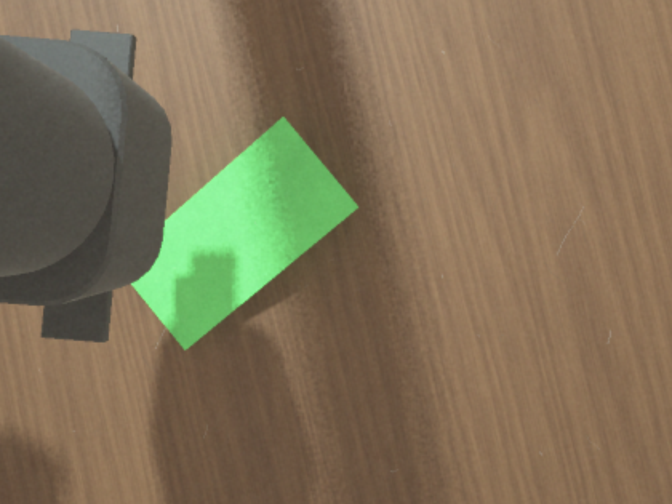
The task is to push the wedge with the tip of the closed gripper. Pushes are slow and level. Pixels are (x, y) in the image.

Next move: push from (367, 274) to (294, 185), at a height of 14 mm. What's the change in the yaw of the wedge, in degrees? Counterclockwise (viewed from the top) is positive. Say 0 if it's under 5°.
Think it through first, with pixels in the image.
In the image, it goes mostly up.
The center of mass is at (257, 217).
The push's line passes right of the center of mass.
Pushing up, right of the center of mass, turns it counterclockwise.
Answer: 27
